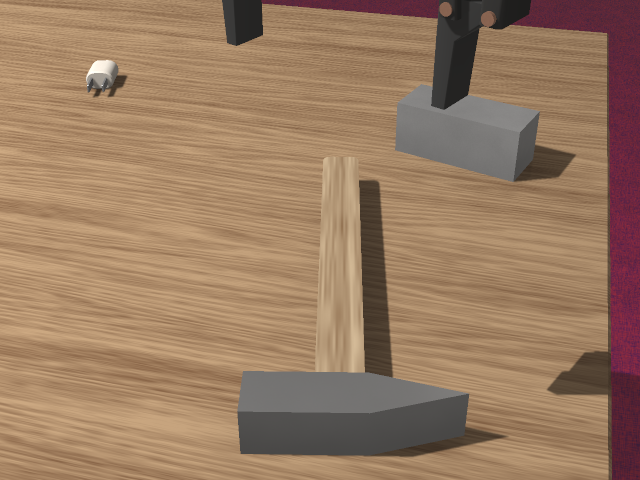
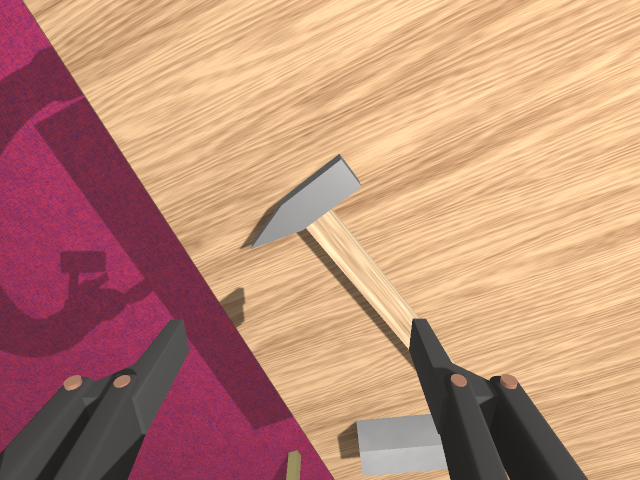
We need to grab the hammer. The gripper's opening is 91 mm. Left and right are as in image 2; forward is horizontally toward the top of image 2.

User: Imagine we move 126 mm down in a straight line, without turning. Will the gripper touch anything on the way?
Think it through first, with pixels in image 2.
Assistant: Path of the gripper's tip: (298, 335) to (308, 225)
Height above the table: 188 mm to 61 mm
Nothing is in the way.
Answer: No
